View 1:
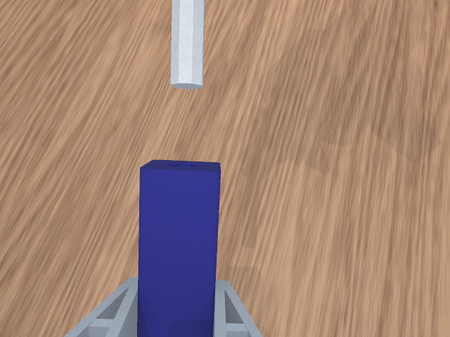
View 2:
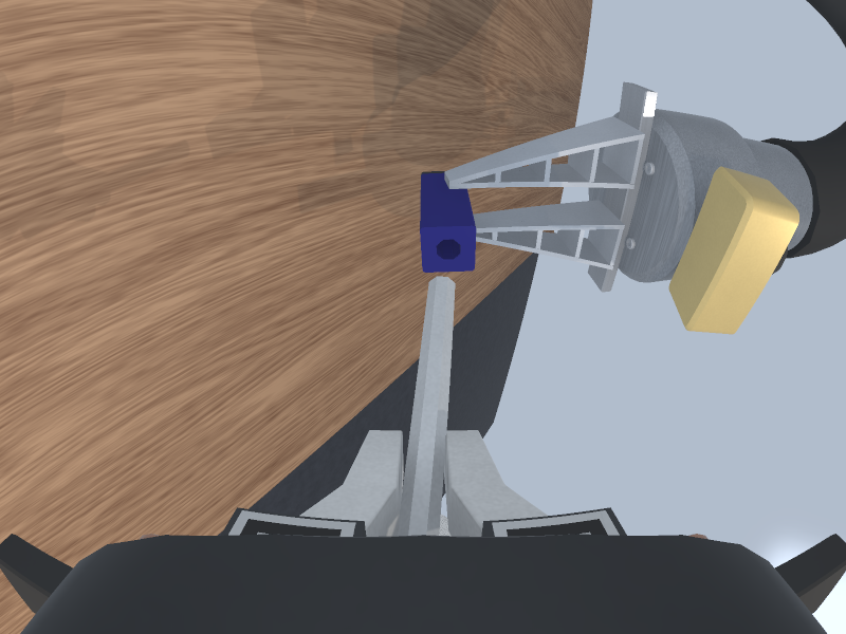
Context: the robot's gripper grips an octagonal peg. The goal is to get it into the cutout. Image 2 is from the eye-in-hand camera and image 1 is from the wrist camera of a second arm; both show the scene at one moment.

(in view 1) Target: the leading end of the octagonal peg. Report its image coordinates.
[187, 86]
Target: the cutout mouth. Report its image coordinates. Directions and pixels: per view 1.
[183, 165]
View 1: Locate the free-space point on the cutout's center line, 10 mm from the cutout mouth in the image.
[185, 119]
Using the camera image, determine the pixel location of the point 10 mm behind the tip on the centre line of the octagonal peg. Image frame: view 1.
[188, 40]
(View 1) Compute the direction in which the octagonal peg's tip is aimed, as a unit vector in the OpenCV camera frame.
[-0.03, 1.00, 0.05]
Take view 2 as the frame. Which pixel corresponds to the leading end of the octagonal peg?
[442, 286]
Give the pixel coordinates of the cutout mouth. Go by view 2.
[448, 250]
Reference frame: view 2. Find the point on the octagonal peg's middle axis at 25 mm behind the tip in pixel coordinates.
[435, 360]
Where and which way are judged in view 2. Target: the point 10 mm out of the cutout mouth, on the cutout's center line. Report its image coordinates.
[450, 269]
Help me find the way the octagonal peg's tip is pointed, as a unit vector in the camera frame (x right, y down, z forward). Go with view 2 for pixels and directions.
[0.09, -0.69, 0.71]
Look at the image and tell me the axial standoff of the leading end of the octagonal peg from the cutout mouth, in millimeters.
17
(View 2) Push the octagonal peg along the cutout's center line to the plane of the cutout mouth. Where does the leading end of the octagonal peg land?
[439, 250]
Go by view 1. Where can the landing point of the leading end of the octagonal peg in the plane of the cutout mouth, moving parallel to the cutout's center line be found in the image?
[184, 163]
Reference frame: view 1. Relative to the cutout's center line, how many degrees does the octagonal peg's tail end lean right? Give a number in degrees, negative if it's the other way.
-1
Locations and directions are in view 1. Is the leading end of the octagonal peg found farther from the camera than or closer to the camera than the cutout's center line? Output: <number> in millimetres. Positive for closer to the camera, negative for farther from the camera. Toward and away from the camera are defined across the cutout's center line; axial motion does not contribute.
-3
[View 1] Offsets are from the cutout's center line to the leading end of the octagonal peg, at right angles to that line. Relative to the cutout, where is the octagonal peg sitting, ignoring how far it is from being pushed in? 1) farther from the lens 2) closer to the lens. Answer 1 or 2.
1
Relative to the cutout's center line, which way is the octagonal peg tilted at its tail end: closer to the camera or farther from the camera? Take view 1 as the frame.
farther
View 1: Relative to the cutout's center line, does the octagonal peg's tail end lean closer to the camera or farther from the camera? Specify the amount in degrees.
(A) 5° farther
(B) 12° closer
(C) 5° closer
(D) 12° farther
A
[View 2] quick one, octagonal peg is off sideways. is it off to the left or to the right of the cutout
to the left
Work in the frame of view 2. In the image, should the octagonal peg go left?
No
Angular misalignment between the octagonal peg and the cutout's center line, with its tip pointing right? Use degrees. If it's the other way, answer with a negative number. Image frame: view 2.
5
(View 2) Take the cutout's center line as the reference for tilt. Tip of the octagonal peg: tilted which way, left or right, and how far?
5° to the right
